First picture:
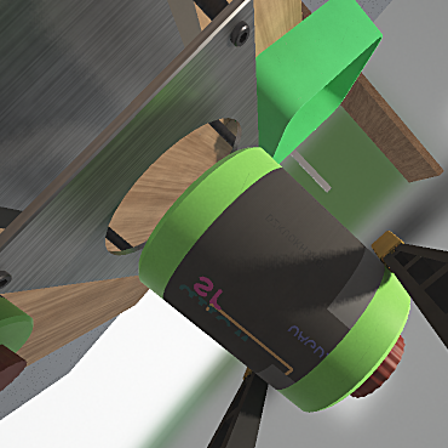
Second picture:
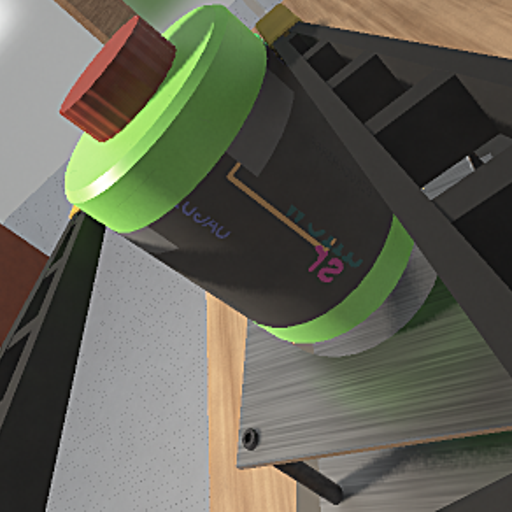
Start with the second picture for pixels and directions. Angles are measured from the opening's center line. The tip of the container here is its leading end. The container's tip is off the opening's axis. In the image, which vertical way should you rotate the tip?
Down
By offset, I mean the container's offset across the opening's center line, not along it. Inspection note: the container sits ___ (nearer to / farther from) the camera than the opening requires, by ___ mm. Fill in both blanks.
Nearer to, 2.7 mm
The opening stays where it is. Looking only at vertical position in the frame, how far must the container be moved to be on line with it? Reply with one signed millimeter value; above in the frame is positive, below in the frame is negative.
+1.1 mm
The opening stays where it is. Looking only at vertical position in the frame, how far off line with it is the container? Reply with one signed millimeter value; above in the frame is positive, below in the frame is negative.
-1.1 mm
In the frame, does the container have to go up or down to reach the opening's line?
It has to go up in the frame.
